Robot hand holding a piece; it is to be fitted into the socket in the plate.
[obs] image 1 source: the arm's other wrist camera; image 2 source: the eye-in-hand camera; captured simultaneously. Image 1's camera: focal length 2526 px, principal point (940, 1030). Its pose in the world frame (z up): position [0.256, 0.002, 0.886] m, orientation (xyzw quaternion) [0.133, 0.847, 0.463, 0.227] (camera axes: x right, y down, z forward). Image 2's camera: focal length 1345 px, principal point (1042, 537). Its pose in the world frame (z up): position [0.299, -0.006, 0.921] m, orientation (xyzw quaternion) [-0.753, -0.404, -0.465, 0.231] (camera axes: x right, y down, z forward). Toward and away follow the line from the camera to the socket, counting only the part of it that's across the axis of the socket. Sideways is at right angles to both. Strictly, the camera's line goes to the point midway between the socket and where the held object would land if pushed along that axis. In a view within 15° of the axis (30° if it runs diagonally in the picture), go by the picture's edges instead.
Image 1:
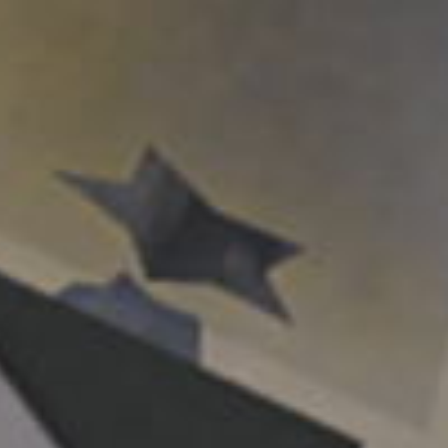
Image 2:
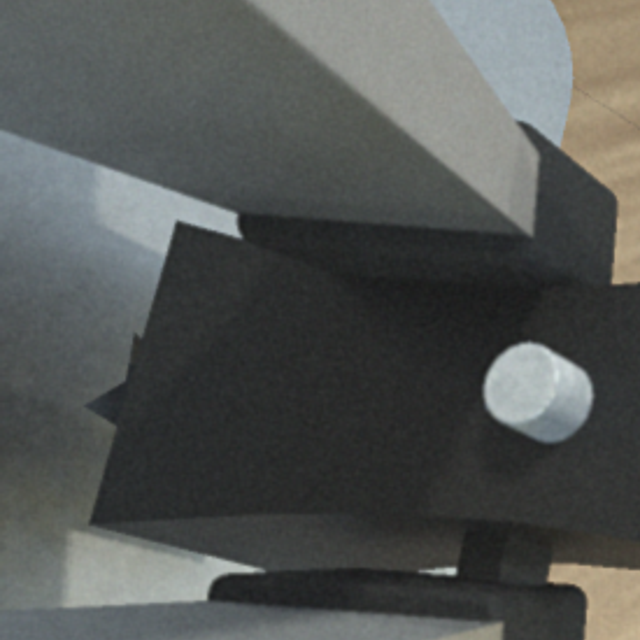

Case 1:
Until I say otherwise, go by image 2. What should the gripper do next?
It's lined up and straight, so guide it straight in.
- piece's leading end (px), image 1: (144, 312)
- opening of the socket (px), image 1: (190, 237)
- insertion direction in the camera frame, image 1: [0.32, -0.90, 0.30]
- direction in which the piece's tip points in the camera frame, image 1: [0.32, -0.90, 0.30]
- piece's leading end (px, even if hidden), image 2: (197, 413)
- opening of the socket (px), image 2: (158, 407)
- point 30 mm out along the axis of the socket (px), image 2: (546, 429)
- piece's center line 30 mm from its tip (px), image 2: (592, 436)
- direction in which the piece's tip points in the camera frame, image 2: [-0.95, -0.07, 0.29]
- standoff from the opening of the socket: 3.3 mm
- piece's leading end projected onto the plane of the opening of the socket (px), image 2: (158, 410)
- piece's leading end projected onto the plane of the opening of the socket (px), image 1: (184, 235)
